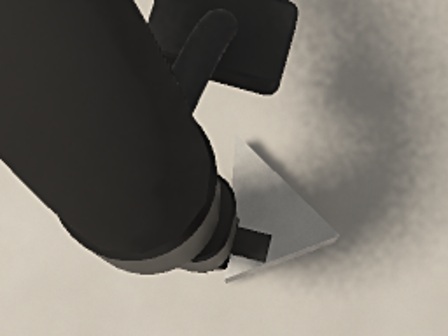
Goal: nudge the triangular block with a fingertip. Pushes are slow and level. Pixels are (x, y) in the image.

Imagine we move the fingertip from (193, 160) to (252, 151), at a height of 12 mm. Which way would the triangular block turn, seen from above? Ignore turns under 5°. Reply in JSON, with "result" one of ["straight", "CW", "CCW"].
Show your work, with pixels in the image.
In the image, it goes mostly right.
The center of mass is at (265, 219).
The push's line passes above the center of mass.
Pushing right, above the center of mass, turns it clockwise.
Answer: {"result": "CW"}
